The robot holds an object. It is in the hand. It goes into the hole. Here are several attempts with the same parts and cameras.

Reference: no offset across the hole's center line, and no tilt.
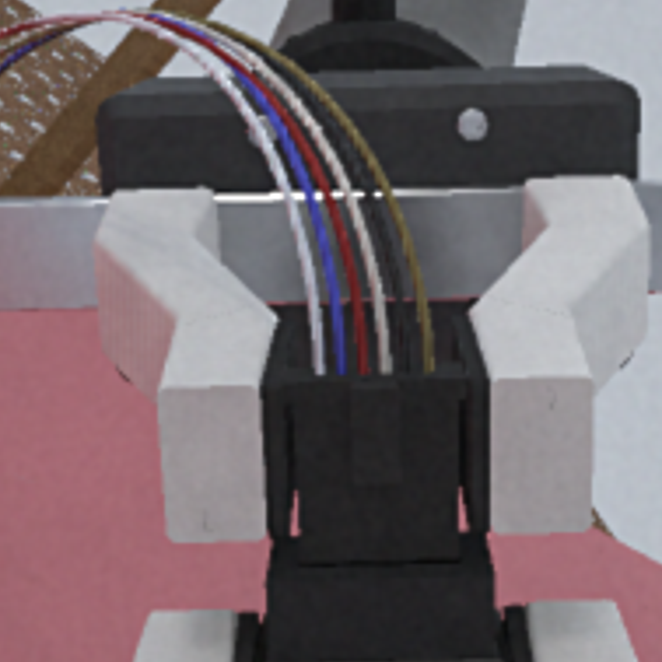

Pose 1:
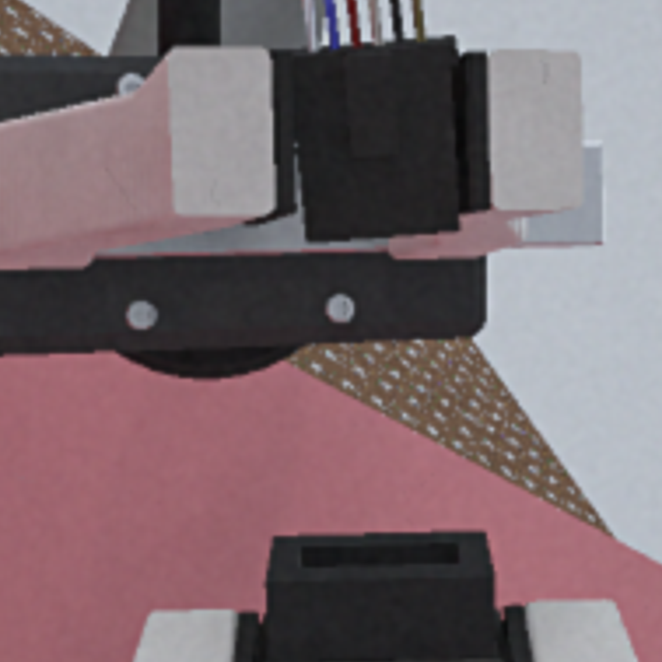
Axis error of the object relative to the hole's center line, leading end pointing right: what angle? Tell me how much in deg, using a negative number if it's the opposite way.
3
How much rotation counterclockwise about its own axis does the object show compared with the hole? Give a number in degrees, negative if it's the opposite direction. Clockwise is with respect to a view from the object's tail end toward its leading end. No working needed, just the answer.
0
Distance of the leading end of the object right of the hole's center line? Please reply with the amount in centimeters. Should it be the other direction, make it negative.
0.11
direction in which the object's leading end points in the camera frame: [0.09, 0.92, 0.37]
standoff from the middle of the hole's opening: 2.90 cm

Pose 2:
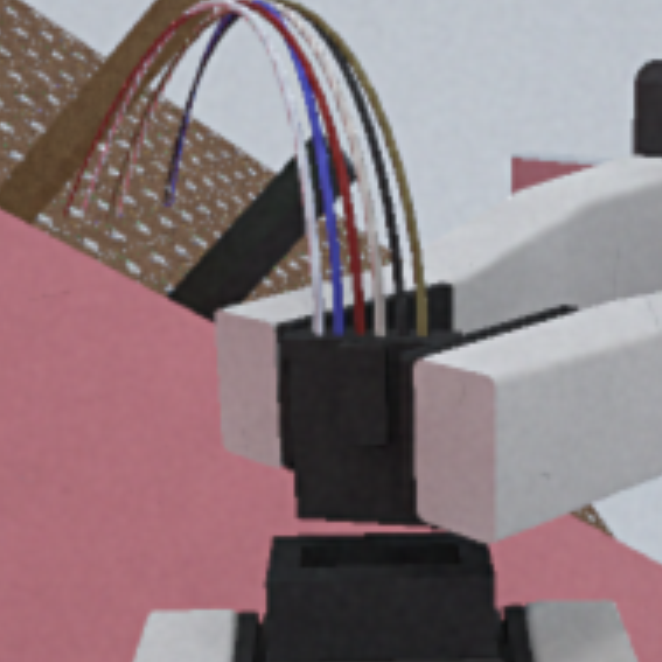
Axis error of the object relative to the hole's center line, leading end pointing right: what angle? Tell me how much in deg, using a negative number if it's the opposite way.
0
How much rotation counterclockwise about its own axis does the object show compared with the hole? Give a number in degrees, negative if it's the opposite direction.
-15
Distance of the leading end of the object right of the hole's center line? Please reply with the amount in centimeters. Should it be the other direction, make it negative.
-0.01
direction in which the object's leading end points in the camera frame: [0.04, 0.97, 0.25]
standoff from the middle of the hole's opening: 0.31 cm

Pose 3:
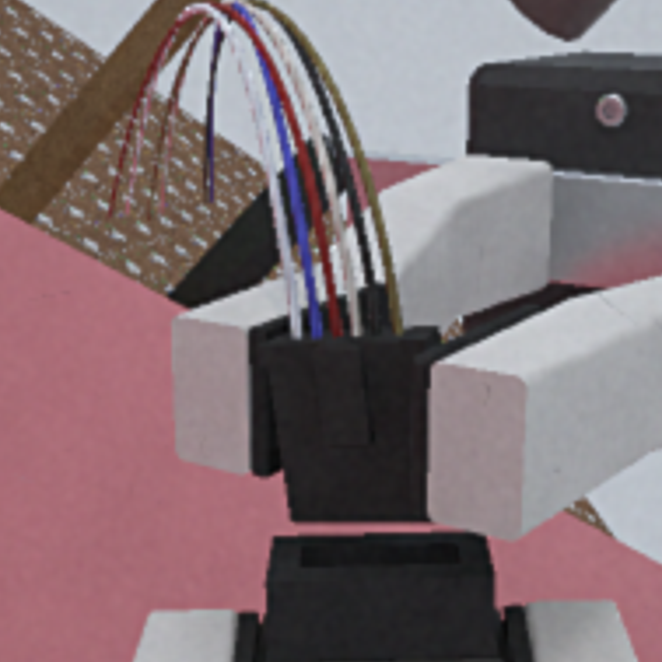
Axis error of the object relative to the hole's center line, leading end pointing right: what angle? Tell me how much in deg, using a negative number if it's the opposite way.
5
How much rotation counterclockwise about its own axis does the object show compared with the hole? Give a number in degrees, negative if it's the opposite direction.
-18
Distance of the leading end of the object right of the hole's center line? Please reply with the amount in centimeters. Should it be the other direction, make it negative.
-0.08
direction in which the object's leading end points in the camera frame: [0.12, 0.96, 0.26]
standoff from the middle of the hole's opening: 0.31 cm
